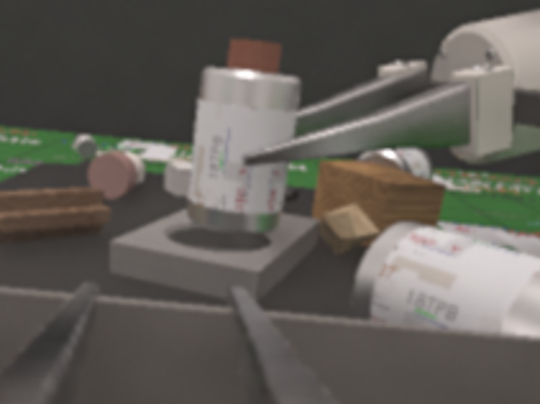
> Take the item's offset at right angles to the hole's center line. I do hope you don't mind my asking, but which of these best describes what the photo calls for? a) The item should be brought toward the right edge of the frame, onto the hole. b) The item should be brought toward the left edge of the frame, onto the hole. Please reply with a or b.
b
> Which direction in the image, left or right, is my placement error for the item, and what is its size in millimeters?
Right, 6.2 mm
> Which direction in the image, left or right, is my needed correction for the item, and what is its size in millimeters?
Left, 6.2 mm
